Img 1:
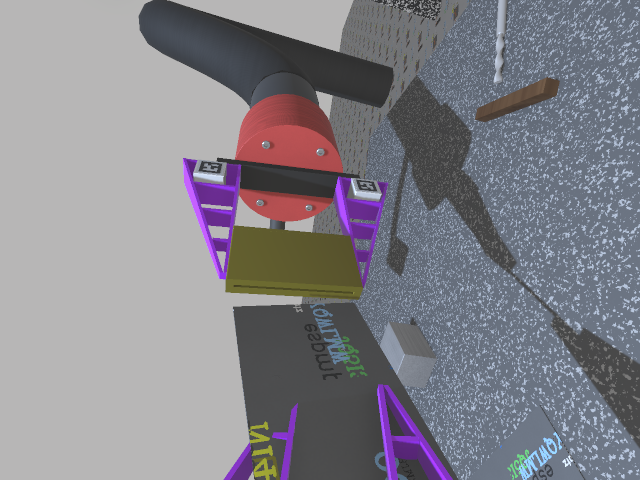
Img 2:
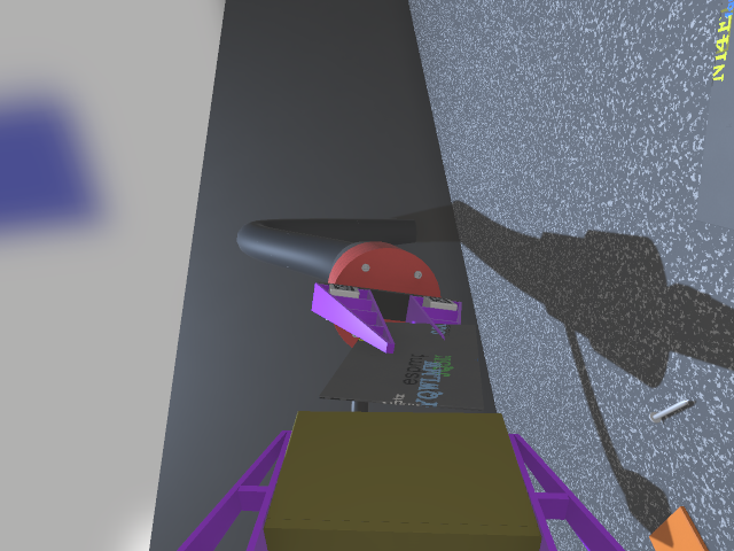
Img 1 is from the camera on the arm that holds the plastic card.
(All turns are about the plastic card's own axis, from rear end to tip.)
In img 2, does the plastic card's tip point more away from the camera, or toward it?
Toward

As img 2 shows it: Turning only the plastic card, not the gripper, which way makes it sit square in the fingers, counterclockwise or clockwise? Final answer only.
Clockwise

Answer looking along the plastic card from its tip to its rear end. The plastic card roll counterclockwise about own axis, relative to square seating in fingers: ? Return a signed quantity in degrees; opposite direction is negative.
11.4

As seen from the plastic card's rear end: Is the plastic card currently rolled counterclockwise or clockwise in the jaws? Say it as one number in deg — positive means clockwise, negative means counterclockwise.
11.4
